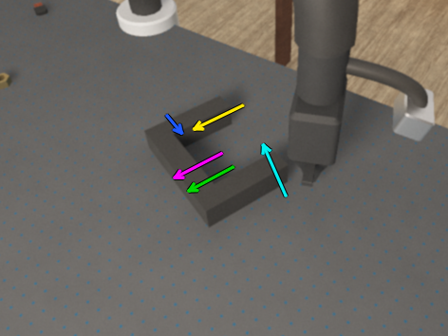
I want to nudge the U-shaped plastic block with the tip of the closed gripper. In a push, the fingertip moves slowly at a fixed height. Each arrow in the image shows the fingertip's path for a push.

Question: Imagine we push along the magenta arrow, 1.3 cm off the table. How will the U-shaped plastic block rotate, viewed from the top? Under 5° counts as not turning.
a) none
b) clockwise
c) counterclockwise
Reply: a
